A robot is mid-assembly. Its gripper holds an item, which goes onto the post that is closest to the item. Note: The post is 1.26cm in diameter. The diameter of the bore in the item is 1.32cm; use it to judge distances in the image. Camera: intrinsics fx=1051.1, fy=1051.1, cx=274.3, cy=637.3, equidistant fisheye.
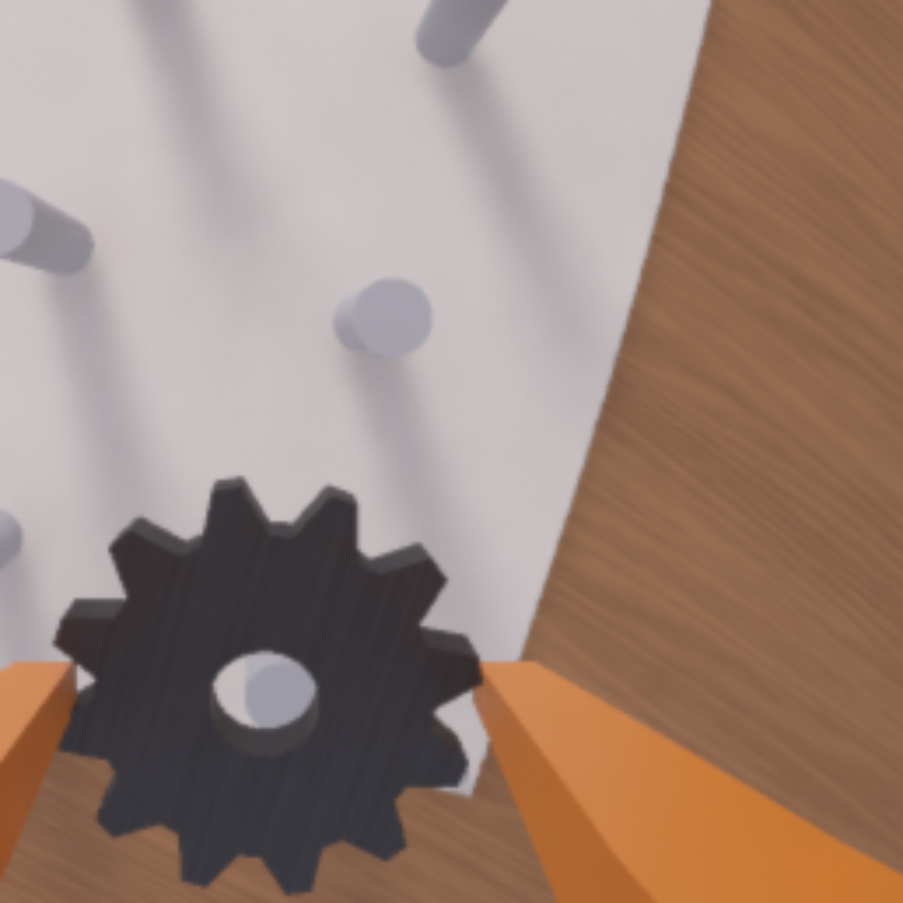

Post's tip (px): (281, 699)
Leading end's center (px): (265, 680)
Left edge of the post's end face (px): (244, 699)
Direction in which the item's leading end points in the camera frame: [0.00, -0.28, 0.96]
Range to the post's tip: 17.6 cm
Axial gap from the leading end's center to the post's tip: 39.0 mm
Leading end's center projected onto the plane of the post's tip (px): (267, 604)
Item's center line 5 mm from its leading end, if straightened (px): (264, 693)

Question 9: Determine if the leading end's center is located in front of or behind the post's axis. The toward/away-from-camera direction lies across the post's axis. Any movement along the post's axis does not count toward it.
In front
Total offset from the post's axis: 16.6 mm
